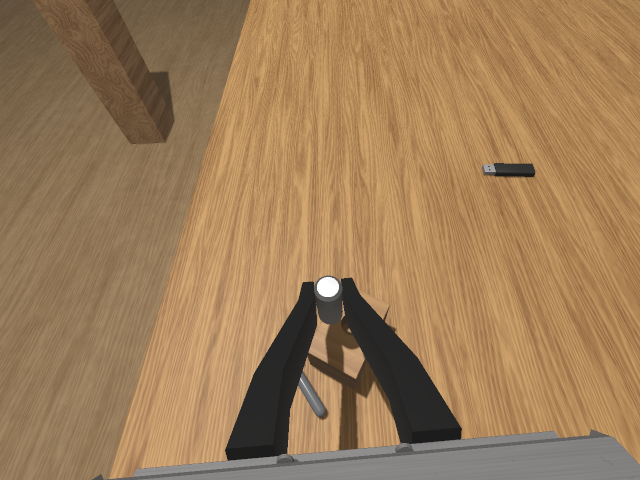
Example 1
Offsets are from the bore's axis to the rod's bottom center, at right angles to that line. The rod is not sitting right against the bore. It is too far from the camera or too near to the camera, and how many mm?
Too near to the camera, by 1 mm.
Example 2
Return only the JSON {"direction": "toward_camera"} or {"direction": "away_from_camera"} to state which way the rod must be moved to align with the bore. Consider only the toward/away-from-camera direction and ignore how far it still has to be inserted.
{"direction": "away_from_camera"}
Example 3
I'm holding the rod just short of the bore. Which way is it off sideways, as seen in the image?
Left.
